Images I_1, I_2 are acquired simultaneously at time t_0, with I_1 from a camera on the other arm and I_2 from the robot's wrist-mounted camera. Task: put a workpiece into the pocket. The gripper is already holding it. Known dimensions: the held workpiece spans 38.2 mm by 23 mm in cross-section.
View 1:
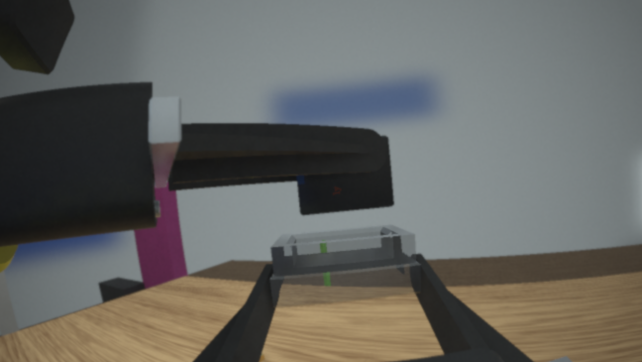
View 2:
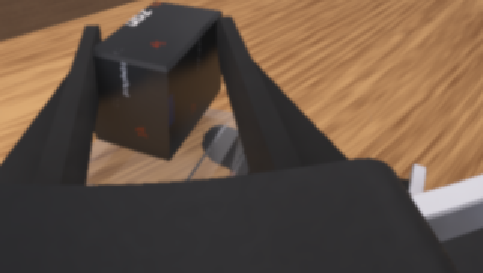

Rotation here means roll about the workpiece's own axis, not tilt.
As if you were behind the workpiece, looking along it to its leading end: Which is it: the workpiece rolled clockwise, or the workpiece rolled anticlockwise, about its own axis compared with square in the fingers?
clockwise
